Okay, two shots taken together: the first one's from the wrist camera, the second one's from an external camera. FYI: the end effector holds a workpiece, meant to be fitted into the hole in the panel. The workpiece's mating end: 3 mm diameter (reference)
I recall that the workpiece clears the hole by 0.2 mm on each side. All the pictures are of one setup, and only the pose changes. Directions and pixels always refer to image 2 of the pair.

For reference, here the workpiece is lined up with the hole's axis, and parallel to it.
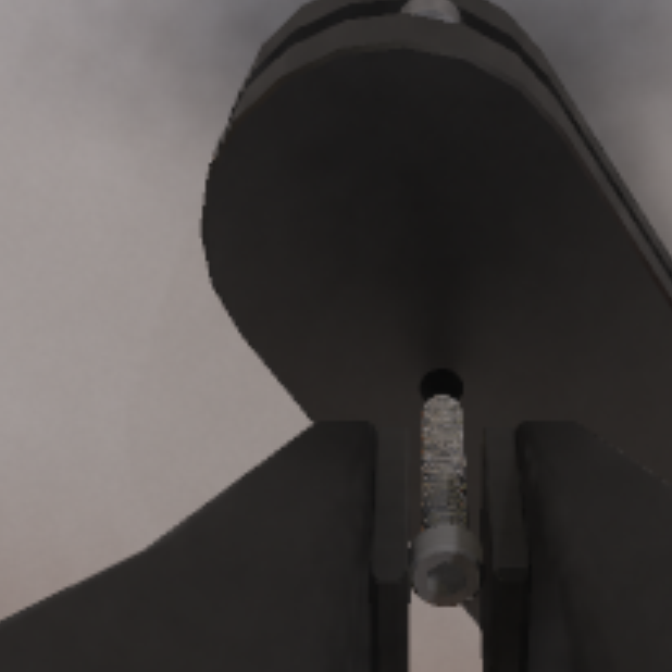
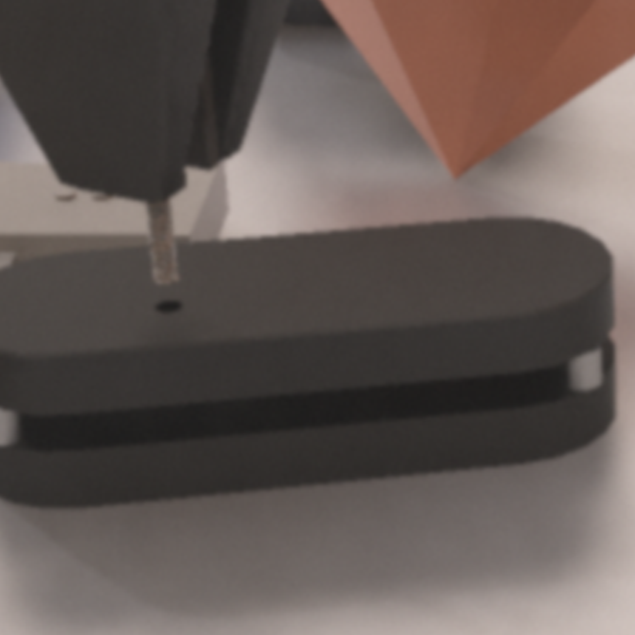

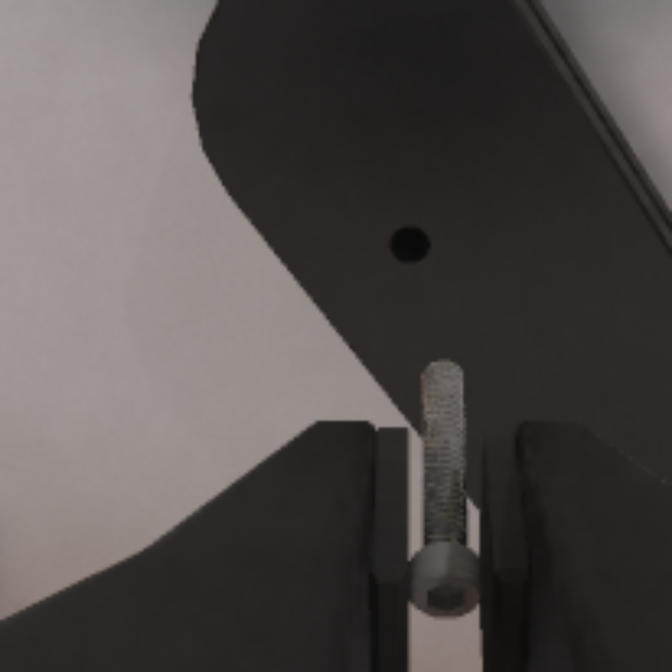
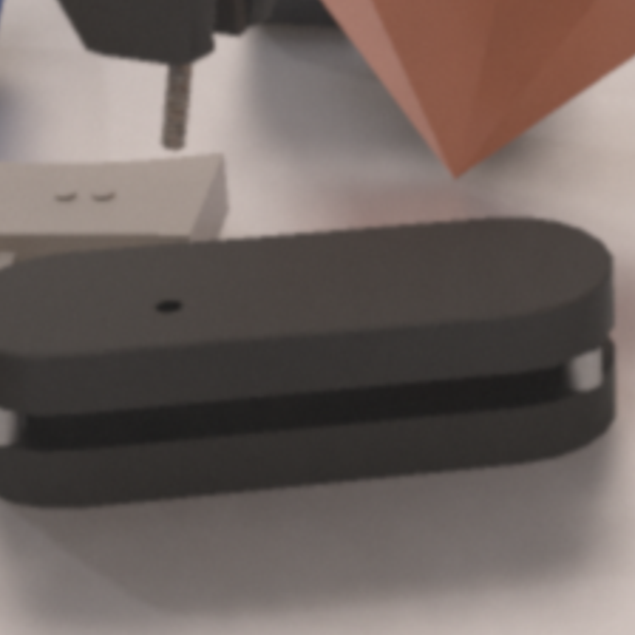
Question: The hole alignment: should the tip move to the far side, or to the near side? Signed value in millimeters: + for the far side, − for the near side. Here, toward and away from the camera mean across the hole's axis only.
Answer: -1.4
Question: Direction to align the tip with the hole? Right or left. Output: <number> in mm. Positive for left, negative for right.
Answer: 2.4
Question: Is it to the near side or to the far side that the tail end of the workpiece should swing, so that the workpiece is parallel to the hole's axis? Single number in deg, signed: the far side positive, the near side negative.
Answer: 7
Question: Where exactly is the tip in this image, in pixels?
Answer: (172, 145)
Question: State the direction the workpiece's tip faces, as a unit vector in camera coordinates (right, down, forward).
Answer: [-0.19, 0.85, 0.48]
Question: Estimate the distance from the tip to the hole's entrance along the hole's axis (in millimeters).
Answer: 20.4 mm

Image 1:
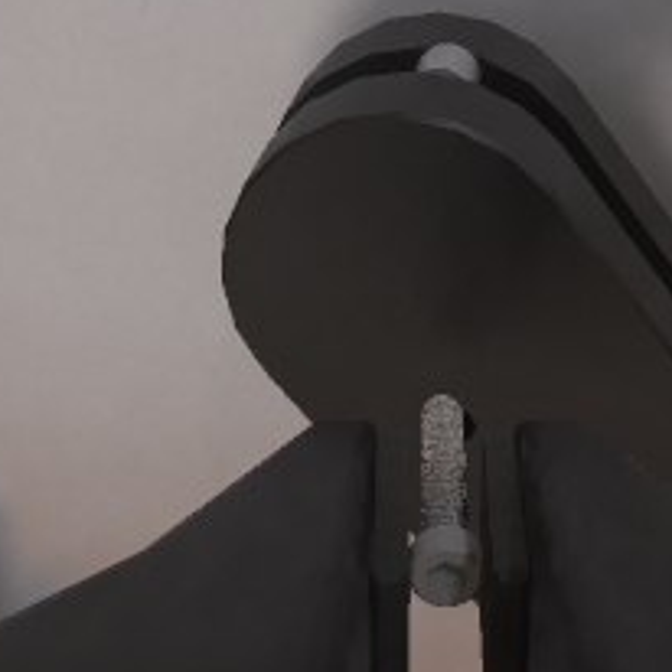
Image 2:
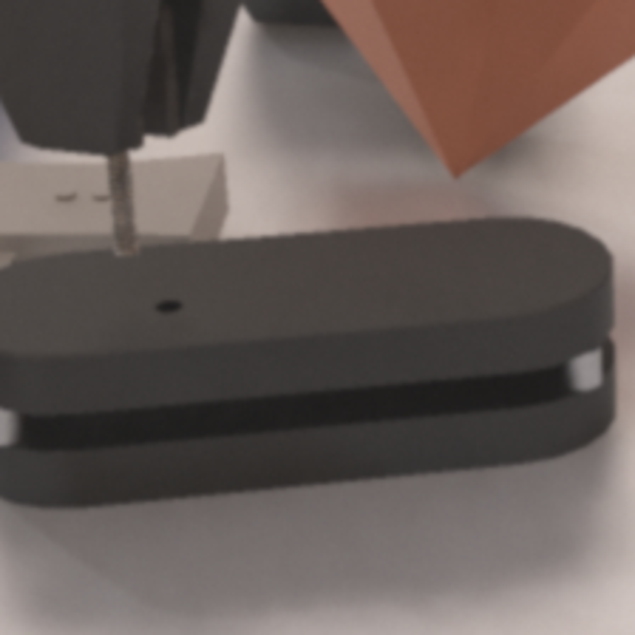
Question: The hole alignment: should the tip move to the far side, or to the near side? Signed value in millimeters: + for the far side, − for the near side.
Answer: -3.4
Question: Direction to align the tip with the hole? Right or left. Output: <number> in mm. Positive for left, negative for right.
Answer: -4.3
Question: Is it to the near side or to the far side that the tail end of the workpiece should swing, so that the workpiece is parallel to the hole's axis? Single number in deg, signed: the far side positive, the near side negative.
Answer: -10
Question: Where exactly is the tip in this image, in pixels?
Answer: (126, 252)
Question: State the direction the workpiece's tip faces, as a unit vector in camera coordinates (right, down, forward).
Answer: [0.02, 0.97, 0.26]
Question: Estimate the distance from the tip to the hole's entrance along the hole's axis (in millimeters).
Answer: 6.1 mm
